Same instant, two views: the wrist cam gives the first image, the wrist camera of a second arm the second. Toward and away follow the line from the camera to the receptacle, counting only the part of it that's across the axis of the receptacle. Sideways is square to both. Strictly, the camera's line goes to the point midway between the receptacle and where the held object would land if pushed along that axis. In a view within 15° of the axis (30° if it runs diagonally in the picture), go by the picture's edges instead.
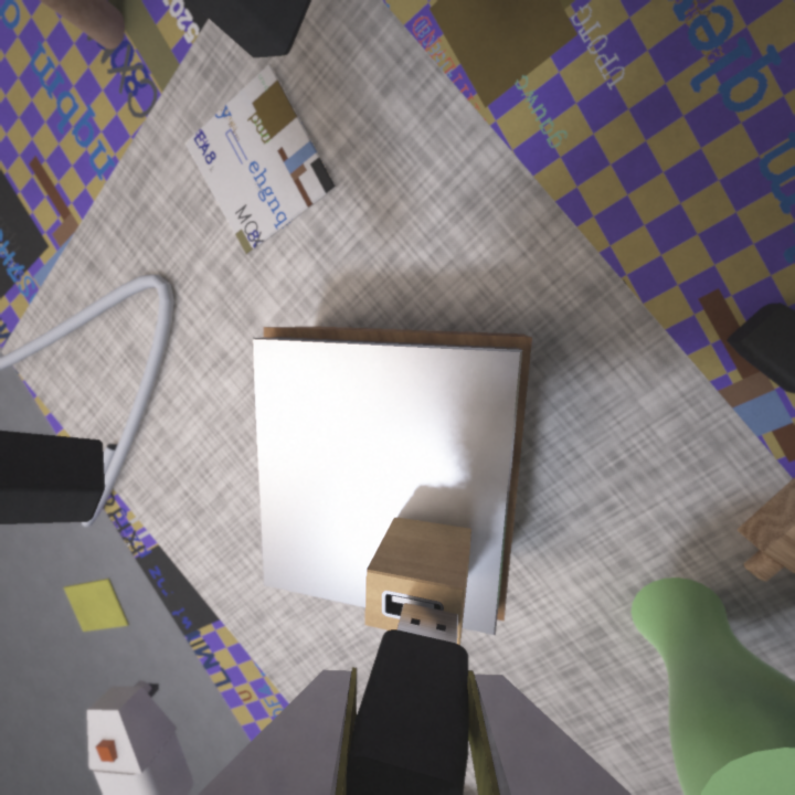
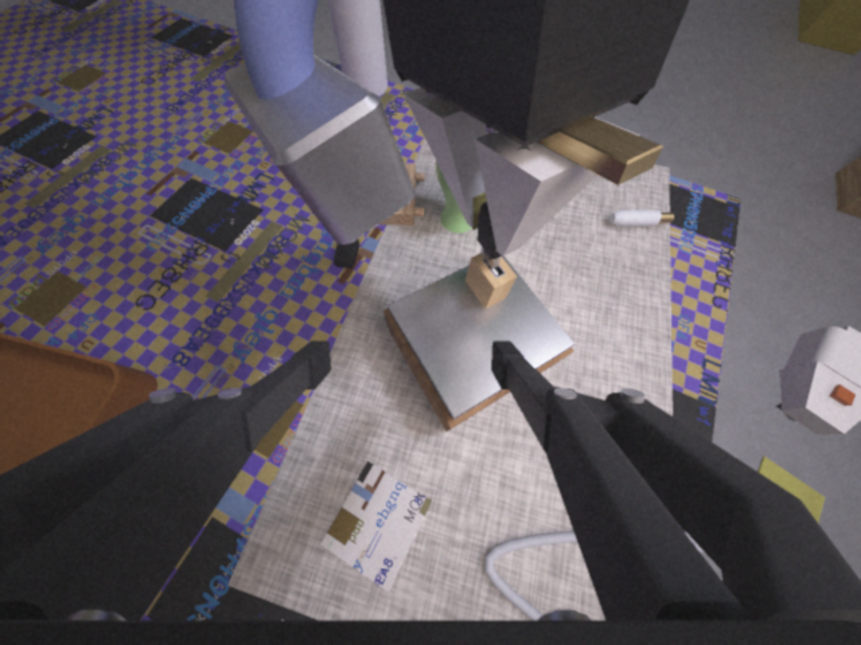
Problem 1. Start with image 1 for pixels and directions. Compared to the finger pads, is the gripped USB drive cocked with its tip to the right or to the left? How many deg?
11 deg right
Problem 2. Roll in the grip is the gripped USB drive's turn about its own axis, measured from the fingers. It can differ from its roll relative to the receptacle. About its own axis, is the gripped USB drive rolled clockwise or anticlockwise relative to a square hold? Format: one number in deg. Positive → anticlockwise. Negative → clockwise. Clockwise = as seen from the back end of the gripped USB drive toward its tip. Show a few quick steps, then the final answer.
Across its tip, its midline runs from [402, 611] to [457, 623]
Square in the fingers, that would run from [402, 613] to [457, 621]
So it's rolled about 4° clockwise
Answer: -4
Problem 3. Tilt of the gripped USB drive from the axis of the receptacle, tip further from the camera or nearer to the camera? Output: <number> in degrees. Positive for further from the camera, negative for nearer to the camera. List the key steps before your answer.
Tip at [429, 617]
30 mm back along its center line: [408, 751]
If it were straight, that would be at [395, 769]
The difference has a component of 19.6 px nearer to the camera
At about 5.28 px/mm, that's 19.6 / 5.28 = 3.7 mm
Its back end leans asin(3.7 / 30) = 7° that way, so its tip points further from the camera
Answer: 7
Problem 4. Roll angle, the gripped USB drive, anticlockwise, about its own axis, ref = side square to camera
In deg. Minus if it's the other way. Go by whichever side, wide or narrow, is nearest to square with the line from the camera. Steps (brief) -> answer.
Across its tip, its midline runs from [402, 611] to [457, 623]
Square to the camera, that would run from [403, 610] to [457, 624]
So it's rolled about 2° anticlockwise
Answer: 2
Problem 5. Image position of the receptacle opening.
[412, 608]
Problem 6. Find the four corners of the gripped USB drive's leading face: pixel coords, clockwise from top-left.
[404, 601], [458, 613], [456, 632], [401, 620]
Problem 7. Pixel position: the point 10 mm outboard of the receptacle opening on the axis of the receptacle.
[401, 644]
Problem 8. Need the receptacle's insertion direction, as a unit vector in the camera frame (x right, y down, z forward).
[0.24, -0.18, 0.95]
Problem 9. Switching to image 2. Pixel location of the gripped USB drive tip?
[490, 259]
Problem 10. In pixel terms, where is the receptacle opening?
[493, 266]
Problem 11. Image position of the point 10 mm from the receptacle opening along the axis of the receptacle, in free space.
[498, 255]
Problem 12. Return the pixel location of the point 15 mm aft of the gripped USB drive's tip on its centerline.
[492, 242]
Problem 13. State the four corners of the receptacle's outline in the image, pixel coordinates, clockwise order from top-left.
[483, 259], [491, 256], [504, 273], [496, 277]
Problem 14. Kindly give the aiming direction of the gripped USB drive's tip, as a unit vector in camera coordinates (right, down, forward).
[0.11, 0.38, 0.92]
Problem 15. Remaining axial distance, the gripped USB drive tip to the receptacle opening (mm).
1.4 mm
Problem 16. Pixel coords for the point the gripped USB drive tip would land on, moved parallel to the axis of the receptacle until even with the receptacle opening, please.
[489, 260]
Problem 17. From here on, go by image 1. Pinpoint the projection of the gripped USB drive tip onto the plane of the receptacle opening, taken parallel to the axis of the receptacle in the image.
[430, 612]
